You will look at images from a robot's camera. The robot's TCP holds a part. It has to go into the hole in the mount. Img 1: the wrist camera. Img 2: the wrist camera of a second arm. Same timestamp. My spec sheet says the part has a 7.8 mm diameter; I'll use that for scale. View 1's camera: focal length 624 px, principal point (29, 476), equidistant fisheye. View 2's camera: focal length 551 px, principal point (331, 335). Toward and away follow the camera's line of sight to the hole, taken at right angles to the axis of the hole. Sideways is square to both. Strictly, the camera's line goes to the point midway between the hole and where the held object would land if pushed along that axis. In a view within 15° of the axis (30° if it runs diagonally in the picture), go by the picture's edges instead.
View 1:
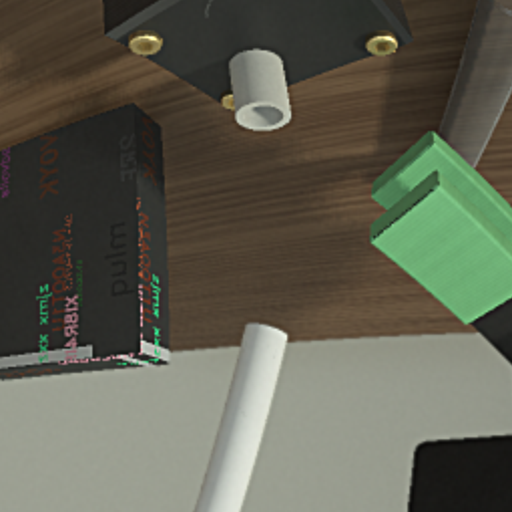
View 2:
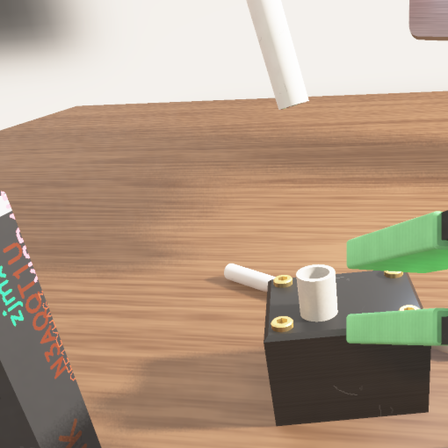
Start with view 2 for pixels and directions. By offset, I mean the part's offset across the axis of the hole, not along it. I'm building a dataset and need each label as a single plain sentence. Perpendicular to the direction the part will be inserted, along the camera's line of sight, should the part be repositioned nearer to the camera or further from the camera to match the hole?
It should be repositioned nearer to the camera.
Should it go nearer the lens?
Yes
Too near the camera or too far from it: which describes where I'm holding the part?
Too far from it.
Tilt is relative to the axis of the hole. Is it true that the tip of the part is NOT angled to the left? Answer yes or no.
yes
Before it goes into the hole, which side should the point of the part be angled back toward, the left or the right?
It should be angled back toward the left.
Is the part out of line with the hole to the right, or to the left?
left
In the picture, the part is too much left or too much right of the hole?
Too much left
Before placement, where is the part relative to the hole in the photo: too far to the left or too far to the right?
It's too far to the left.
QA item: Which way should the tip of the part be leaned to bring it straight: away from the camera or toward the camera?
The tip should be leaned 11° away from the camera.
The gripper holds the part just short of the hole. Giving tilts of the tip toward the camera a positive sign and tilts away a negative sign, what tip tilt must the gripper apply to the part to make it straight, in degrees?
-11°
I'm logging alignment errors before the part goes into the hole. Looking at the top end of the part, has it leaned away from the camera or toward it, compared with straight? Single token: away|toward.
away
